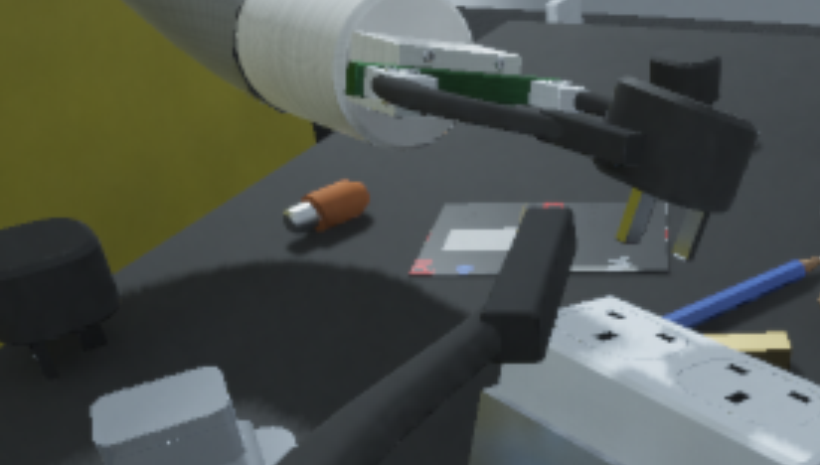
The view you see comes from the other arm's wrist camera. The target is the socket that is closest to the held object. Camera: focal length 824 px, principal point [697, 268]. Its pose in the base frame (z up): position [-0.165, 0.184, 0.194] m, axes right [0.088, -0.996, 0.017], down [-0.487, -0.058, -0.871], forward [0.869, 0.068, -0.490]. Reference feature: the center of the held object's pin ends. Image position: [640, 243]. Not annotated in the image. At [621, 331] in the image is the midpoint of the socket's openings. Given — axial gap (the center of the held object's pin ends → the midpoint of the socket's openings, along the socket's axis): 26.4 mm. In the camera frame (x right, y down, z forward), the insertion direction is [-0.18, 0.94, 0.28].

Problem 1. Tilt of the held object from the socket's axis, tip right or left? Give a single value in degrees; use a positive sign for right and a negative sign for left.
-10
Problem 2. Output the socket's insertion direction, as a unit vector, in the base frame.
[-0.24, 0.15, -0.96]
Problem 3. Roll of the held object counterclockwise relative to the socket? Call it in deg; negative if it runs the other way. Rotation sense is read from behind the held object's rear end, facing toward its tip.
0
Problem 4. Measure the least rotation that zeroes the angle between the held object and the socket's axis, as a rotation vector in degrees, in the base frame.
[-9, -5, 2]
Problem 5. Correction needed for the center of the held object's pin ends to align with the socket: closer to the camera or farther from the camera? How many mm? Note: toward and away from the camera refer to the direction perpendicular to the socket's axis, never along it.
Unclear from this view: somewhere between 23.0 mm closer and 11.0 mm closer. A closer look or another angle would help.
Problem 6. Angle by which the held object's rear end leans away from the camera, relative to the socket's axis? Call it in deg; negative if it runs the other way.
+4
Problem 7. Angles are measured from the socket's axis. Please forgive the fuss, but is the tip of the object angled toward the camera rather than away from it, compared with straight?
Yes
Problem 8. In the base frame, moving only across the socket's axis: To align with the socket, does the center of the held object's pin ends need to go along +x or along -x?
-x
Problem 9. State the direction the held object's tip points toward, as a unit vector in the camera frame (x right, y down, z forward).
[-0.35, 0.92, 0.19]
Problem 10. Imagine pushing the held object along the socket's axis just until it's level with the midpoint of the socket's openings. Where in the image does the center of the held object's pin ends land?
[627, 318]
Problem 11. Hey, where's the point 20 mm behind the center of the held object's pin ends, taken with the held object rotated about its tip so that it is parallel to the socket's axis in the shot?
[650, 184]
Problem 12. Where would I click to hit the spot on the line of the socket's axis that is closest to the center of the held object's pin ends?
[635, 253]
